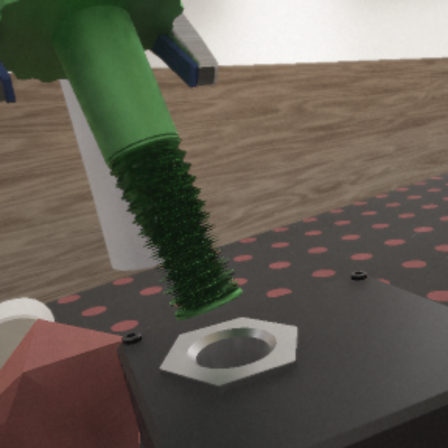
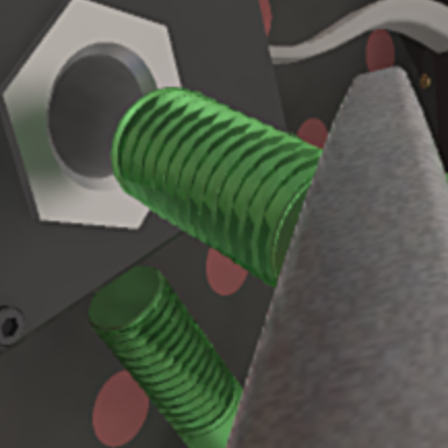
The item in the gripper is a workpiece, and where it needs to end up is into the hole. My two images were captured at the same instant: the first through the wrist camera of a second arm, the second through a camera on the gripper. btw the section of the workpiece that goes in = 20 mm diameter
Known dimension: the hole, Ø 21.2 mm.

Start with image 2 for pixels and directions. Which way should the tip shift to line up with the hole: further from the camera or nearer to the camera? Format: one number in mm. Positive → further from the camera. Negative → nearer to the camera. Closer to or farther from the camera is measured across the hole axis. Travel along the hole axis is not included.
-0.4
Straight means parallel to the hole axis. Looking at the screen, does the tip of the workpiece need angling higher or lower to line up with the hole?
Lower
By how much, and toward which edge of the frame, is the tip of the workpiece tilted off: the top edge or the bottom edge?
15° toward the top edge
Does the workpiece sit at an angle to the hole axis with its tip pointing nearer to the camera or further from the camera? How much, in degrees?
12° further
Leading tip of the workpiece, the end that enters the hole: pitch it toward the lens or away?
Toward the lens
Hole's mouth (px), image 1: (232, 346)
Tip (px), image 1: (210, 306)
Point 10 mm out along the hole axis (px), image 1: (226, 313)
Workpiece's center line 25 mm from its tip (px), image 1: (171, 217)
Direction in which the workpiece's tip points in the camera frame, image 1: [0.37, 0.90, 0.21]
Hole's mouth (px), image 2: (107, 116)
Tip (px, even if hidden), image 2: (163, 143)
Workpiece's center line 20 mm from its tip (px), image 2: (234, 182)
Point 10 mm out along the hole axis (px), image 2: (150, 118)
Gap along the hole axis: 12.8 mm
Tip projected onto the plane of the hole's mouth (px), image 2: (108, 140)
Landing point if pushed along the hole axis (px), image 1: (217, 348)
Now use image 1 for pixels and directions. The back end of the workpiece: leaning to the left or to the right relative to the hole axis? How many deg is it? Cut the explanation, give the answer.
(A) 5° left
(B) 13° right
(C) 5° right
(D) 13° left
D
